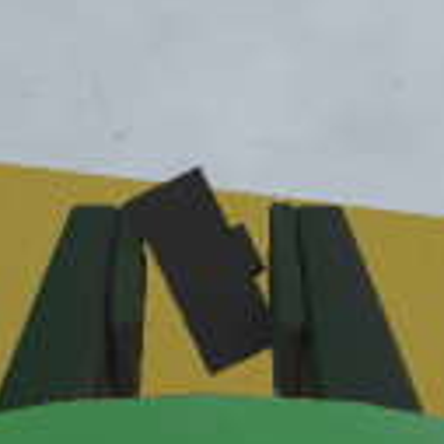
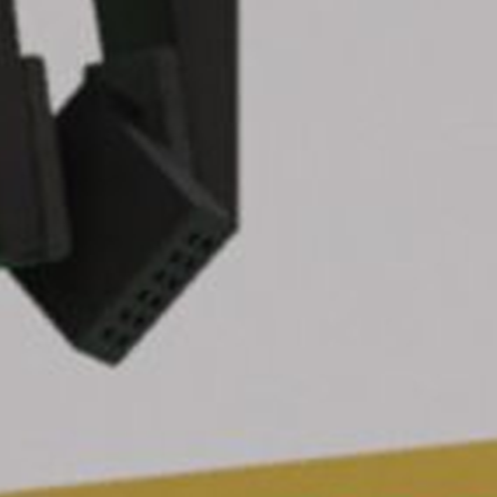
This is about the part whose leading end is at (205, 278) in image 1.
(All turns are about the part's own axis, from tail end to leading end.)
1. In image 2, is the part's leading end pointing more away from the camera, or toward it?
toward
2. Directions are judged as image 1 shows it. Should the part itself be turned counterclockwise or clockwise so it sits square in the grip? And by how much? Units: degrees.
clockwise, 26 degrees
